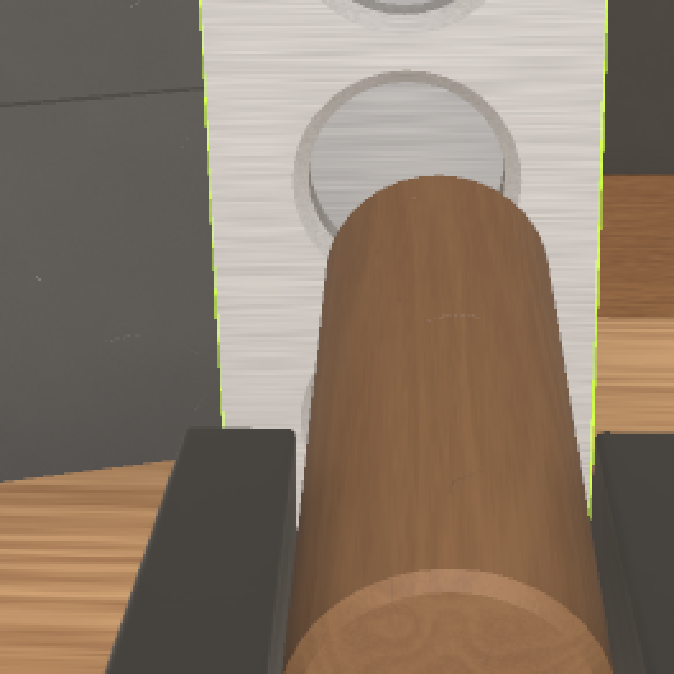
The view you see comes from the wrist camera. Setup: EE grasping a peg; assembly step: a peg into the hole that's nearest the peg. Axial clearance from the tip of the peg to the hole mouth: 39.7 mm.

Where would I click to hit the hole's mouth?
(406, 182)
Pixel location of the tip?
(437, 277)
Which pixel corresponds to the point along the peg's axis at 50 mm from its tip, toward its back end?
(442, 498)
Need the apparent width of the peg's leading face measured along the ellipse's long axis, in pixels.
201 px
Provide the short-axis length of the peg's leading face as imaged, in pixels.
184 px
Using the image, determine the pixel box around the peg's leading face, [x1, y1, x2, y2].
[337, 182, 537, 367]
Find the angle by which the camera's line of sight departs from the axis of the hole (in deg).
18°
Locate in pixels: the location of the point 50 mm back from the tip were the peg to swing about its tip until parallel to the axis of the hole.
(445, 483)
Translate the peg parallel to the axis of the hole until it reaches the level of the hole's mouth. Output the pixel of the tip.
(432, 166)
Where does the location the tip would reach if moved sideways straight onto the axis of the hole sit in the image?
(407, 295)
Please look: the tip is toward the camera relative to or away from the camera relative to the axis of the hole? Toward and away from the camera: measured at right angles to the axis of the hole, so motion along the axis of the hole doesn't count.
toward
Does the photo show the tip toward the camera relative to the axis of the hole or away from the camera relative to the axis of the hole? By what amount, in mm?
toward, 2.1 mm
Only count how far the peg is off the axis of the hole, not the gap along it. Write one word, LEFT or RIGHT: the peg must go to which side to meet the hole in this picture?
LEFT
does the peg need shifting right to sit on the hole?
no
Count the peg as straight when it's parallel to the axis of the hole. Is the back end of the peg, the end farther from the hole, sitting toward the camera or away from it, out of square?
Away from it
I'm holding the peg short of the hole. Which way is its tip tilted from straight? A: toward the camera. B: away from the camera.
A
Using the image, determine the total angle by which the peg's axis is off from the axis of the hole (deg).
2°
